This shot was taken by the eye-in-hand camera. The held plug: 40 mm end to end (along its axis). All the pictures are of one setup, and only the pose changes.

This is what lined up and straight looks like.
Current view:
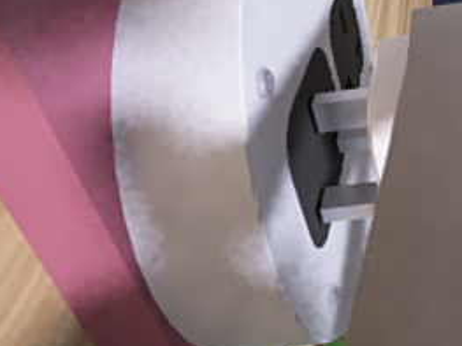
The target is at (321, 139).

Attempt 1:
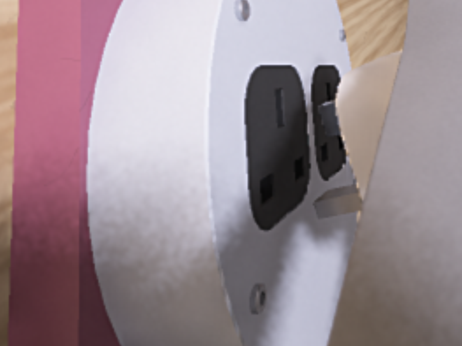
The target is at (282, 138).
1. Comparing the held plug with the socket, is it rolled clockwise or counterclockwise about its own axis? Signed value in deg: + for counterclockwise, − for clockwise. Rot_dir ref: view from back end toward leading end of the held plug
8.1
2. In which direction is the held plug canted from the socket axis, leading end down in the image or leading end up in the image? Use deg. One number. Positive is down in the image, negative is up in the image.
5.7
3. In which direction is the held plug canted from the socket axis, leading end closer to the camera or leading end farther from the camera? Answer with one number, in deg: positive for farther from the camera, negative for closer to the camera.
17.9

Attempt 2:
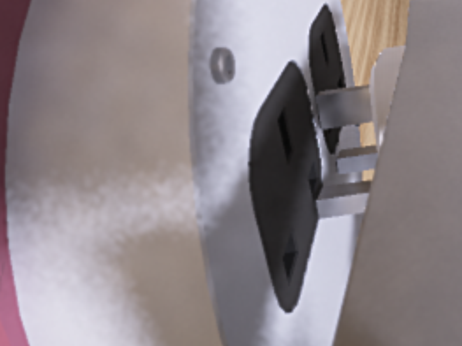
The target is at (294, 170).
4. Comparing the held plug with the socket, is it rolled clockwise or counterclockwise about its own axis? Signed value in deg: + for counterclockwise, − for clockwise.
-11.2
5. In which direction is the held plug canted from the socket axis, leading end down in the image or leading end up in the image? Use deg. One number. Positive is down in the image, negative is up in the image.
-0.7
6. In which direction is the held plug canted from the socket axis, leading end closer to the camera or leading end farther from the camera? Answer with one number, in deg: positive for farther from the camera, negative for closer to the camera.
1.1

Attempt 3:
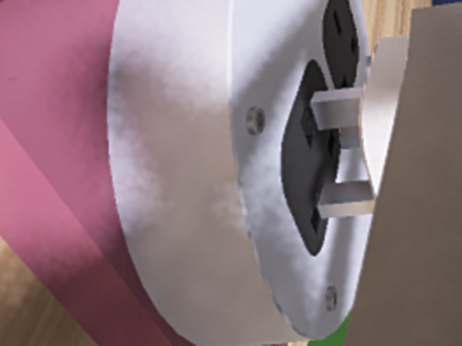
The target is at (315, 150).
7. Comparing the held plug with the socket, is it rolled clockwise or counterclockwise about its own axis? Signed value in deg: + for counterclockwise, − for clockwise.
-5.6
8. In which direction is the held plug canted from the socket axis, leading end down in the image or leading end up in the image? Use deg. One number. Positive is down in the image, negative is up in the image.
-0.9
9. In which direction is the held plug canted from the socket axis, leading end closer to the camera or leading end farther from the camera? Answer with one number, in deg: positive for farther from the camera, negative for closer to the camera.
2.4

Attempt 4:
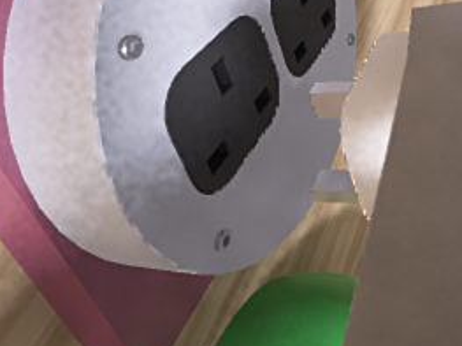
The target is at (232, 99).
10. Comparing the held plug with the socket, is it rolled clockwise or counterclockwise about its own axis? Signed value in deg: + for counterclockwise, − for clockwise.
0.2
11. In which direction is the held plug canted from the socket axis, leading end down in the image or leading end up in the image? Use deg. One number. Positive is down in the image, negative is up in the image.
2.4
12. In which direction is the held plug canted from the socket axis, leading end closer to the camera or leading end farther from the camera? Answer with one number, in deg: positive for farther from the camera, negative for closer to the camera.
1.4

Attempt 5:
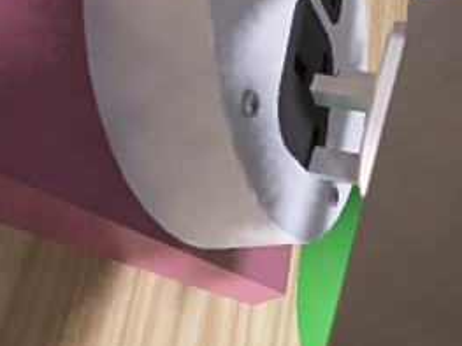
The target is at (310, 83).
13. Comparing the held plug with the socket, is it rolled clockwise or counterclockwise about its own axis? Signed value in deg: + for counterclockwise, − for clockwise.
0.8
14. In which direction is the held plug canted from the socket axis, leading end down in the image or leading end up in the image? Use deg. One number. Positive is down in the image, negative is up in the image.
-13.5

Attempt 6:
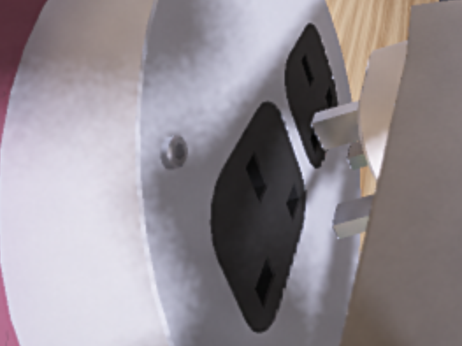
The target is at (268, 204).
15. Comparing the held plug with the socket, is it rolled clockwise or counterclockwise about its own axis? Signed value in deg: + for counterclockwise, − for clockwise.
0.7
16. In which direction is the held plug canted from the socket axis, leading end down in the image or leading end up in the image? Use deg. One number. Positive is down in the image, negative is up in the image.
4.9
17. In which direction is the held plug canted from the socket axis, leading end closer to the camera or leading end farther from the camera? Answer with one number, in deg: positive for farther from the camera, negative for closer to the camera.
3.5

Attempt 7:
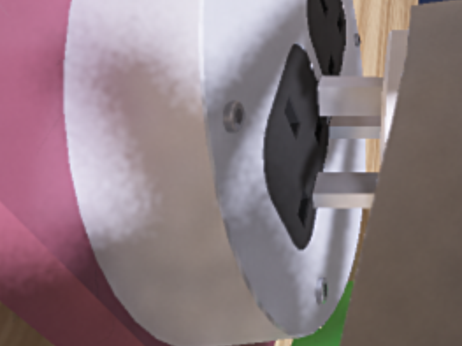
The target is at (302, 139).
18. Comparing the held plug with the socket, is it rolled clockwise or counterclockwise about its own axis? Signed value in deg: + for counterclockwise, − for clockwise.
-9.5
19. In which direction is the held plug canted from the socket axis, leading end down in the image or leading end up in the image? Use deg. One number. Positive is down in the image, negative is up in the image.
-7.2
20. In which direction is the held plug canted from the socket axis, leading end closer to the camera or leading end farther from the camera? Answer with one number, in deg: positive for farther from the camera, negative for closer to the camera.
-6.9
